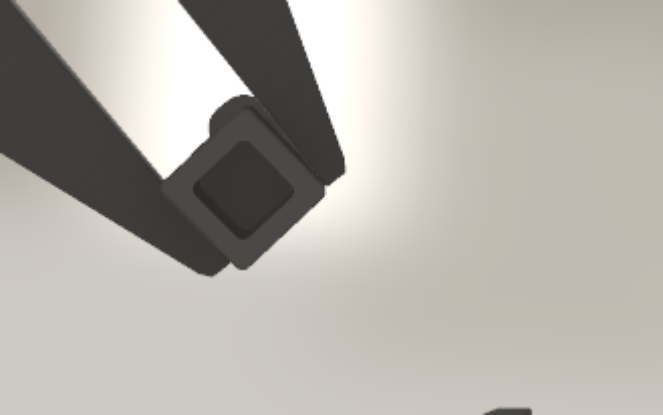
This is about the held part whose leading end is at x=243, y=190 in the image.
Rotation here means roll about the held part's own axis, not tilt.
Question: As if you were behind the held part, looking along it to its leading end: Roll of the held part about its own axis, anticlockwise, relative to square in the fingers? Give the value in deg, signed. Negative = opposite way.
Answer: -5

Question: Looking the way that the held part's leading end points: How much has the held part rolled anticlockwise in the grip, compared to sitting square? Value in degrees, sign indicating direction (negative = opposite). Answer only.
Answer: -5

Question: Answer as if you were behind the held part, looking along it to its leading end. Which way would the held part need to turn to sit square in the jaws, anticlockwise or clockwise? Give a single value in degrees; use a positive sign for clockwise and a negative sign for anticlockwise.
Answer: -5
